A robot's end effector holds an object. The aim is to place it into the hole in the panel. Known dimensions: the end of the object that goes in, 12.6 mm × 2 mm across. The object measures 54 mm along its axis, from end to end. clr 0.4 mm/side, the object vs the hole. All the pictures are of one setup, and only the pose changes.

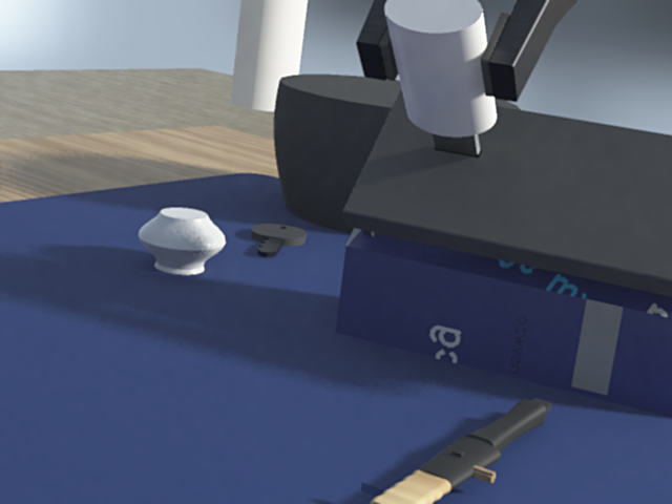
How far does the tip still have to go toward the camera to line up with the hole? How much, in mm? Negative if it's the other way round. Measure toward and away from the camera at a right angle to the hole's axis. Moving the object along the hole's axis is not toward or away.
0.0
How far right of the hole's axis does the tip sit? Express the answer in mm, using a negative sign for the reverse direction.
0.0
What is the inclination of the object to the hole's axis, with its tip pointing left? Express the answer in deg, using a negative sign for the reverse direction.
0
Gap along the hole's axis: 0.1 mm

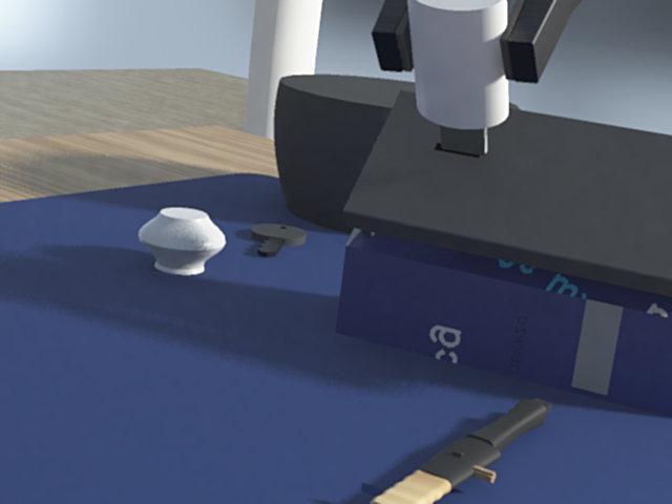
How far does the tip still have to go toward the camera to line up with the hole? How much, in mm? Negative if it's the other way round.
-2.3
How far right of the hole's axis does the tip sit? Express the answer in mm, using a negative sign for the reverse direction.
+1.9
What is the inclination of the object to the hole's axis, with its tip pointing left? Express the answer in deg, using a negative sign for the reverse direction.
+5
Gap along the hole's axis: 2.2 mm

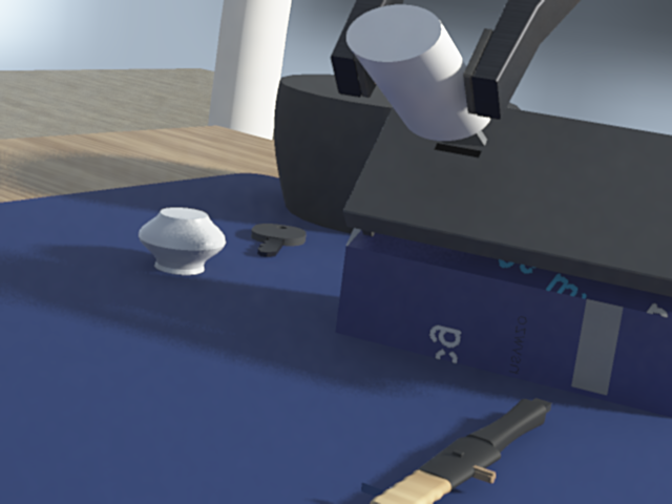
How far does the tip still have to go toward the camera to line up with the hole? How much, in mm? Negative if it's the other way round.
-4.1
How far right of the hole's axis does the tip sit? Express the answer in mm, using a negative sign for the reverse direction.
+2.4
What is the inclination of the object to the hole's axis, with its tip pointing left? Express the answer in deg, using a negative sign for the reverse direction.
-13
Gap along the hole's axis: 7.7 mm

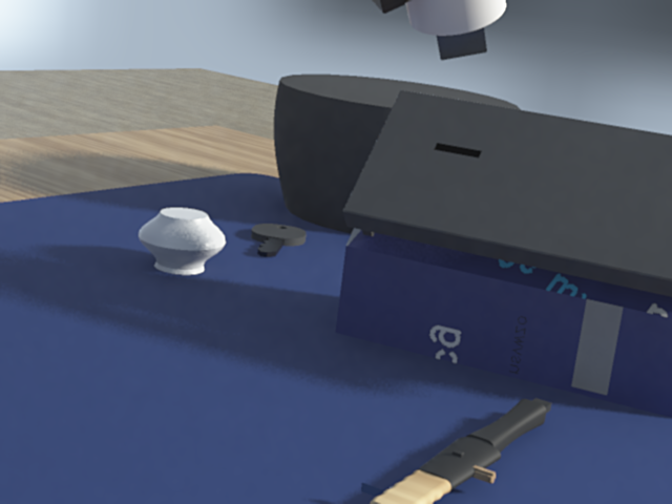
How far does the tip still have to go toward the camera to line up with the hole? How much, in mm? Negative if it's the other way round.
+11.1
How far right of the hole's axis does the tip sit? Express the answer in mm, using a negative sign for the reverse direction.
+5.8
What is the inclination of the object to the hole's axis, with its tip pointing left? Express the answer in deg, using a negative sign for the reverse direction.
0
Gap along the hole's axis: 25.6 mm

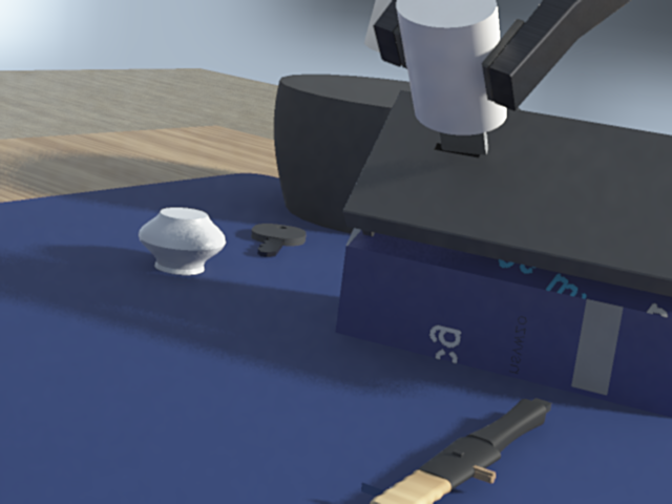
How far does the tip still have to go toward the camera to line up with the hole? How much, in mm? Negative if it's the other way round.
-1.5
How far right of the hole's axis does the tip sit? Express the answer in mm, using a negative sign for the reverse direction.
+2.0
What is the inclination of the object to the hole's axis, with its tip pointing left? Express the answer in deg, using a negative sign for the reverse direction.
+1
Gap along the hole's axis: 1.3 mm

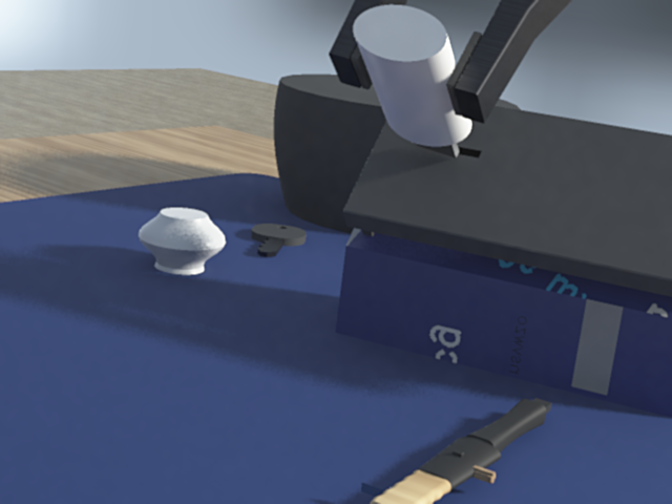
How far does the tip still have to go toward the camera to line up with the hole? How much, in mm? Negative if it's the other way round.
+1.4
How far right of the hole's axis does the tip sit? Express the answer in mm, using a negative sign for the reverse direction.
-5.4
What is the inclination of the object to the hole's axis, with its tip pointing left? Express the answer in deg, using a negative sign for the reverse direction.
-4
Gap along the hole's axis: 0.4 mm

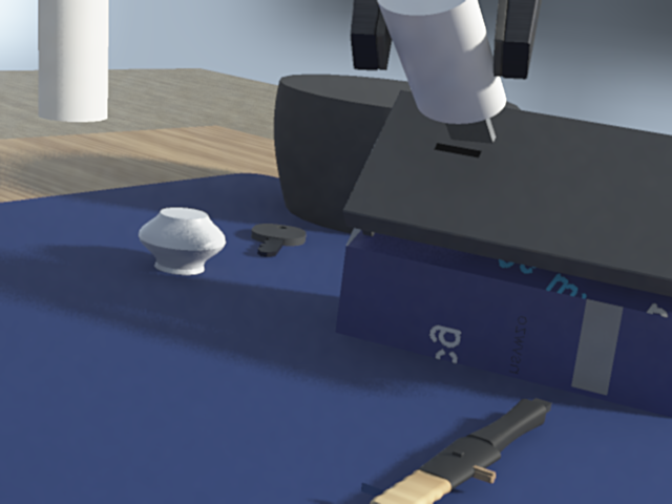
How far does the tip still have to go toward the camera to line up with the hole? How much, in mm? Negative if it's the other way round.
-2.3
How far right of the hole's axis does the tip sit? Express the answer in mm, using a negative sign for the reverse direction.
+4.8
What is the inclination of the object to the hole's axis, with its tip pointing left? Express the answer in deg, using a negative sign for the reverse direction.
-7
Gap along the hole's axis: 6.2 mm

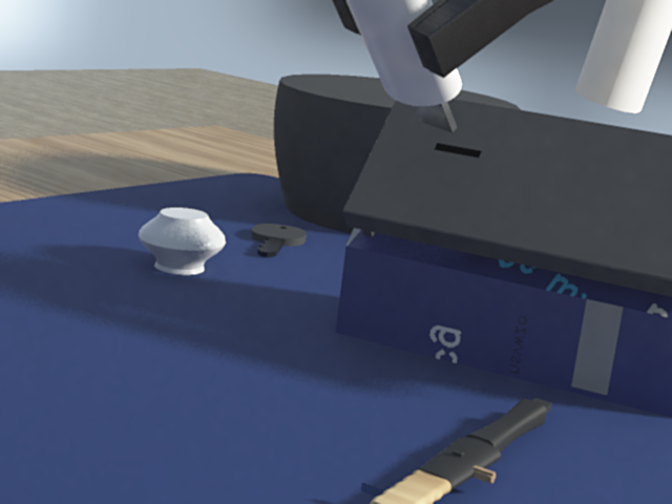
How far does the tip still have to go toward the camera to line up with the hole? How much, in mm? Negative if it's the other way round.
-0.3
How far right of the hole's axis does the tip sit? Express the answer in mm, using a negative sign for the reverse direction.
-4.0
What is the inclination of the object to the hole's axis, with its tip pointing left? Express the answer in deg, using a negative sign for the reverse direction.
-9
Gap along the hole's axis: 12.2 mm
